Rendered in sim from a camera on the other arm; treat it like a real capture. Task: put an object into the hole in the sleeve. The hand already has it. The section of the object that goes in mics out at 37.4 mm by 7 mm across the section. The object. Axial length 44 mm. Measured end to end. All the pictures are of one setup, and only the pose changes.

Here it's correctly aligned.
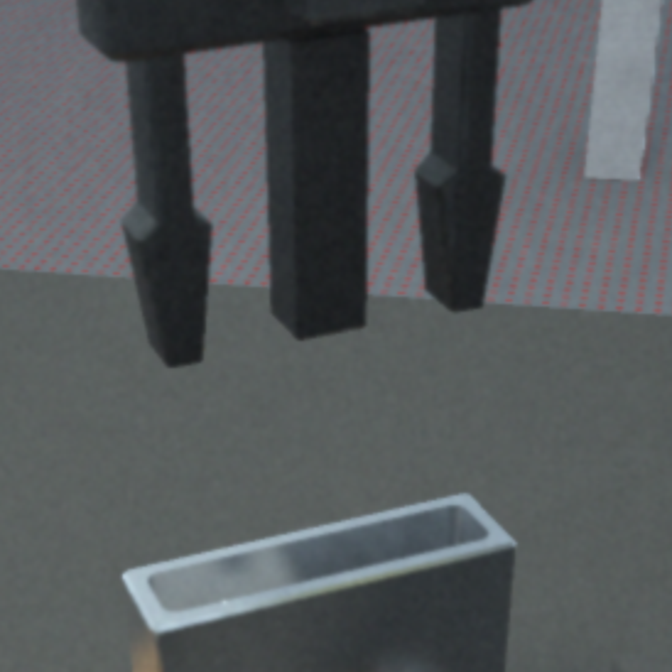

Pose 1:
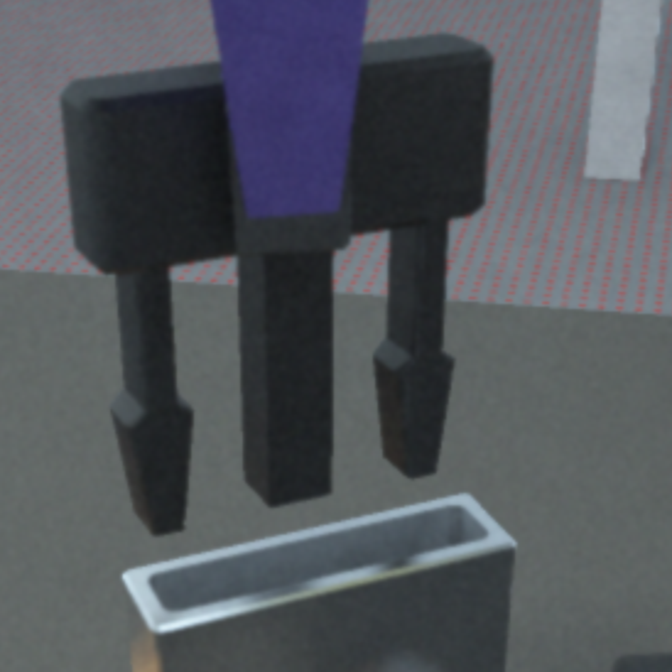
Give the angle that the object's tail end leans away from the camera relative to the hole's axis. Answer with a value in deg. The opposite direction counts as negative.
3
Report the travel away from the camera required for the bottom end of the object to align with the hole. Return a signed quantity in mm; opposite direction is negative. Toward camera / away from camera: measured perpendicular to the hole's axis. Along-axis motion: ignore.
-2.0
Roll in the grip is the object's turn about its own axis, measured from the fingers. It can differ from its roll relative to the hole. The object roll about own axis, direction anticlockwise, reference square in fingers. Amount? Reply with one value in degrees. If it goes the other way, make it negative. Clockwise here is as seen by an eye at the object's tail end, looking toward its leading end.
20
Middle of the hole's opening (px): (320, 556)
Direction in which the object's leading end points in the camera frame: [0.03, 0.82, 0.57]
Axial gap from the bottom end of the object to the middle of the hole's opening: 7.3 mm

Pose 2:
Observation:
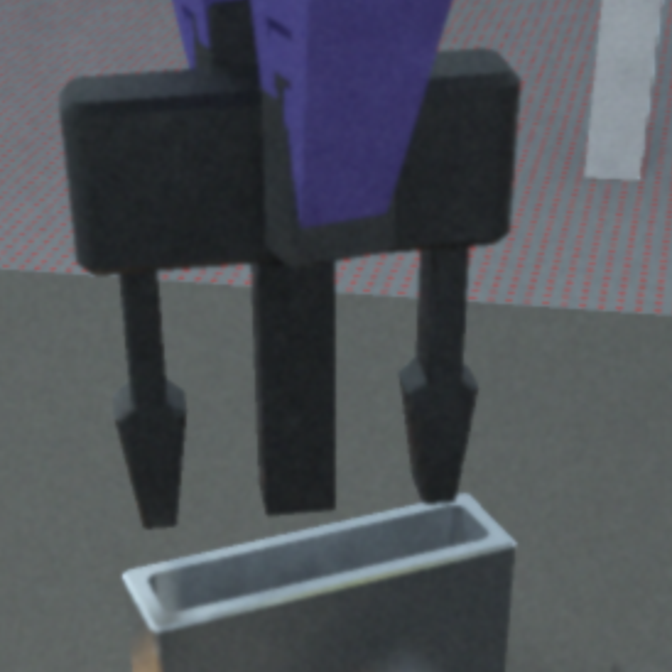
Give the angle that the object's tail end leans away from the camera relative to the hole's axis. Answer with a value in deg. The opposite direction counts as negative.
0
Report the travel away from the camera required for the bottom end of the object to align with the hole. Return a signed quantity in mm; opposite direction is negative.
0.3
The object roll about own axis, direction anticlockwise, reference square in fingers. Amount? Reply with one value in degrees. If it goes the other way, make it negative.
-14
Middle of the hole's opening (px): (320, 556)
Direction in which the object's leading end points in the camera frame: [0.04, 0.79, 0.61]
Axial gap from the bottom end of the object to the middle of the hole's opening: 7.5 mm

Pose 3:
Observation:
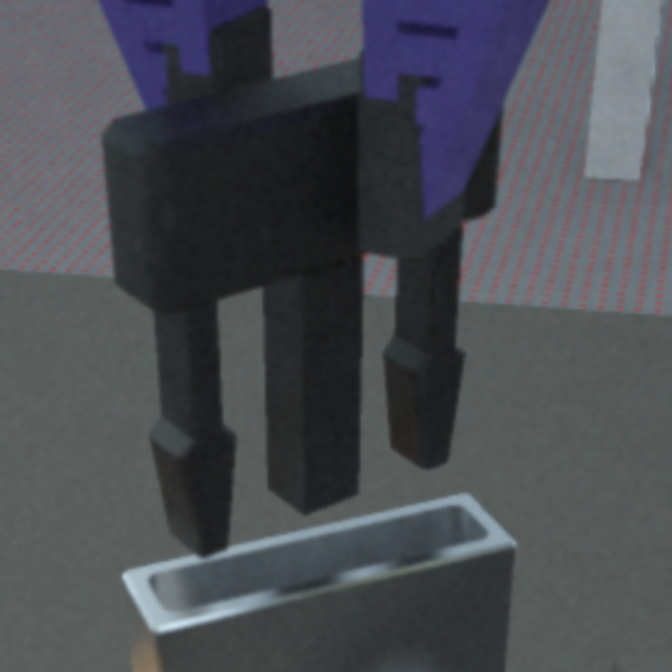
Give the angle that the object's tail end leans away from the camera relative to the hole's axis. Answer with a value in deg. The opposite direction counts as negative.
-2
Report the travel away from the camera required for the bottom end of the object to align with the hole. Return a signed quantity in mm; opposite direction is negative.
-3.7
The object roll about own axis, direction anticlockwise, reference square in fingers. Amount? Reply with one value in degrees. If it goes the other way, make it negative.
-25
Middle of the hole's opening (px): (320, 556)
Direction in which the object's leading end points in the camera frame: [0.03, 0.77, 0.63]
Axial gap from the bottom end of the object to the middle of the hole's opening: 5.7 mm
